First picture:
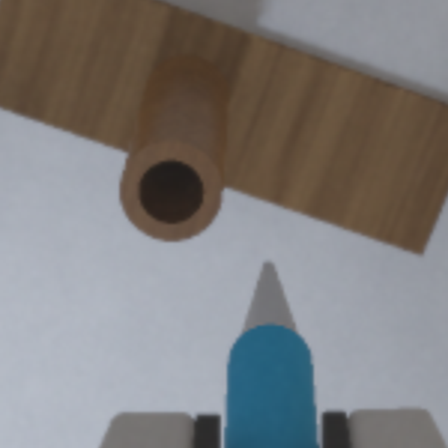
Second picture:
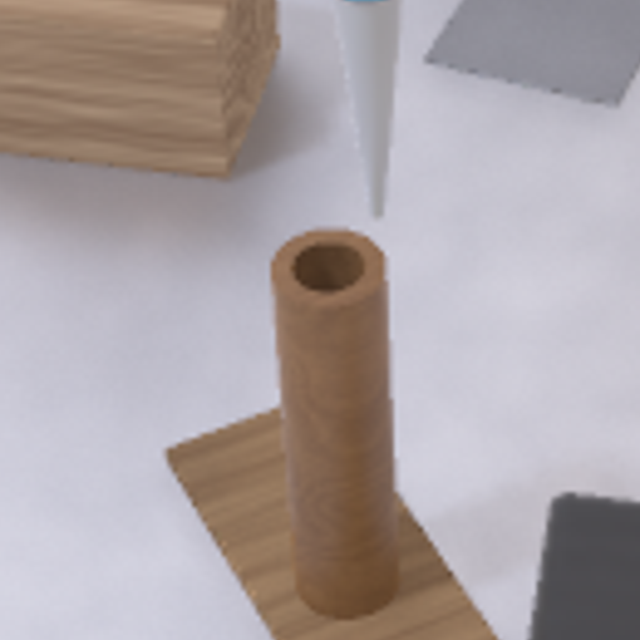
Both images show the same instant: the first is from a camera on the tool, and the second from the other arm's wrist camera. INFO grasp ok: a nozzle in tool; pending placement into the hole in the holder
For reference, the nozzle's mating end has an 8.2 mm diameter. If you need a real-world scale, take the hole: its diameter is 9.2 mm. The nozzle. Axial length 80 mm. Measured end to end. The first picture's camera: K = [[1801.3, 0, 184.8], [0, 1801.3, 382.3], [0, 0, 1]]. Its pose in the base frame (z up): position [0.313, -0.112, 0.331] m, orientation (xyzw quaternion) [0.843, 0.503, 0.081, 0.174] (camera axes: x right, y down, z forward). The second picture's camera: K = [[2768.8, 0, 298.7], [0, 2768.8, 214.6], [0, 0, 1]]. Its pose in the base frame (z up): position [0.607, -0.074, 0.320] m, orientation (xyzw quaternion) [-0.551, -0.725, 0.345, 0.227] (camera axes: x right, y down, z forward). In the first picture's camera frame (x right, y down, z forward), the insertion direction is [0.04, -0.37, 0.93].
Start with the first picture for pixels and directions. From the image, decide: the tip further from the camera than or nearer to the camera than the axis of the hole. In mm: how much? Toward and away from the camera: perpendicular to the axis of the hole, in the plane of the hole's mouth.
3 mm further
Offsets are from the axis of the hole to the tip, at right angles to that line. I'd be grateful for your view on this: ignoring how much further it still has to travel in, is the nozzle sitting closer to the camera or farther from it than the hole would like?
farther
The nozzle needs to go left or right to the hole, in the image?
Left
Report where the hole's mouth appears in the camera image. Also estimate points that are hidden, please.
(171, 192)
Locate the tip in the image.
(268, 266)
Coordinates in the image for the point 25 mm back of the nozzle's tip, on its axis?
(269, 334)
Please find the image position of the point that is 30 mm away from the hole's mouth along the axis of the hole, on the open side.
(160, 259)
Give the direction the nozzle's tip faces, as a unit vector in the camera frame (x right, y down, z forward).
[0.04, -0.37, 0.93]
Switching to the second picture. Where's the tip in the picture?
(377, 214)
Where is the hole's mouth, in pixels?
(328, 267)
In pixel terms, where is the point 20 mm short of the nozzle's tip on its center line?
(371, 78)
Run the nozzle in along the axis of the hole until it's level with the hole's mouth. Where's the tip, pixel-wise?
(382, 336)
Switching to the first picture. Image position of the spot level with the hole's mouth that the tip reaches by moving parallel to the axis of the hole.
(268, 222)
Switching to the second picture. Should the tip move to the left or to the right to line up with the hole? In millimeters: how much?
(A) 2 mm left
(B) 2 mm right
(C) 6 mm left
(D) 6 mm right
C
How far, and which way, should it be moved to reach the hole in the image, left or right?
6 mm left
